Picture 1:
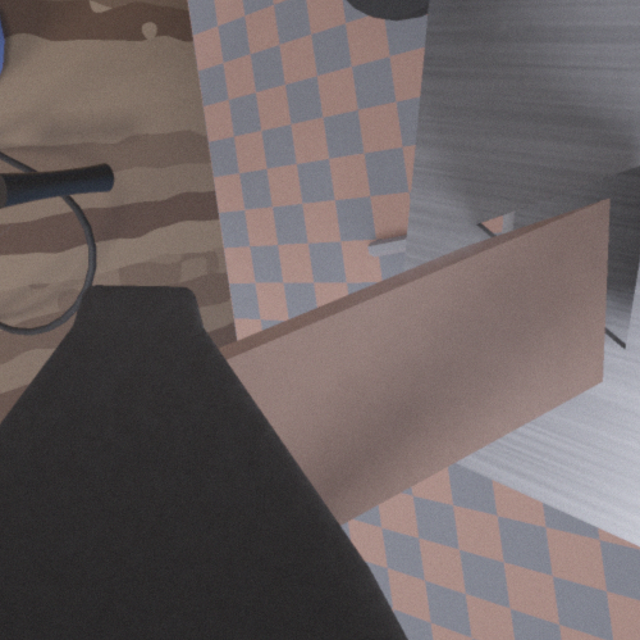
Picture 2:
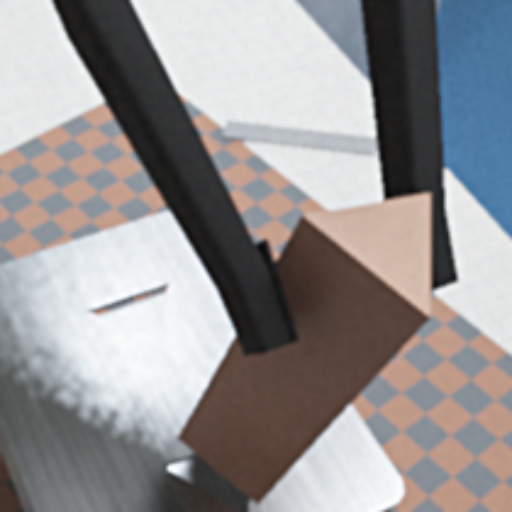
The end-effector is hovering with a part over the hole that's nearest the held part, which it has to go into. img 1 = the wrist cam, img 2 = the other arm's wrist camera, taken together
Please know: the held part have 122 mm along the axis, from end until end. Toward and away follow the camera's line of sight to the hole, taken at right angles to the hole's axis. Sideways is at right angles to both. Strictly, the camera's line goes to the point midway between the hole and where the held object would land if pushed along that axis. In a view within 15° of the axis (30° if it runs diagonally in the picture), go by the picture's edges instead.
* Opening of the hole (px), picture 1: [579, 245]
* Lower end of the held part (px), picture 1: [552, 276]
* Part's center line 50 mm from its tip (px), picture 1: [359, 364]
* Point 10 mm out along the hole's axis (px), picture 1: [558, 252]
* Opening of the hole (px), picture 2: [222, 470]
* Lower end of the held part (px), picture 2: [234, 451]
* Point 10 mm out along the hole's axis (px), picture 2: [222, 456]
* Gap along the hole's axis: 10.6 mm
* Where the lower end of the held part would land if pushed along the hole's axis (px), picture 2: [233, 466]
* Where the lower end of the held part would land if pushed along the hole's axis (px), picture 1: [576, 267]

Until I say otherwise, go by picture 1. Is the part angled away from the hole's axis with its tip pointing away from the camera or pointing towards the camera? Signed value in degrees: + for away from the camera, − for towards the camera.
-17

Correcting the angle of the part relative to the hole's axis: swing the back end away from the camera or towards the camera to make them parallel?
Towards

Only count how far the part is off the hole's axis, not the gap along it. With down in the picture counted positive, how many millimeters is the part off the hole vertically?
3.9 mm

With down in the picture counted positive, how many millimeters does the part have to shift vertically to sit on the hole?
-3.9 mm

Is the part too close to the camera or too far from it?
Too far

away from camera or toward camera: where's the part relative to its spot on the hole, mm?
away from camera, 2.8 mm

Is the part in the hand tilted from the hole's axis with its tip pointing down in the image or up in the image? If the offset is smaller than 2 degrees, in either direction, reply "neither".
Up

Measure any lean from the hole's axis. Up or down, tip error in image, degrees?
Up 3°

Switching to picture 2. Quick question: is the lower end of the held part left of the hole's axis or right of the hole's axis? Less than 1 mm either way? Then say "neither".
Right

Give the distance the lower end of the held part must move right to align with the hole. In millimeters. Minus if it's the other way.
-4.3
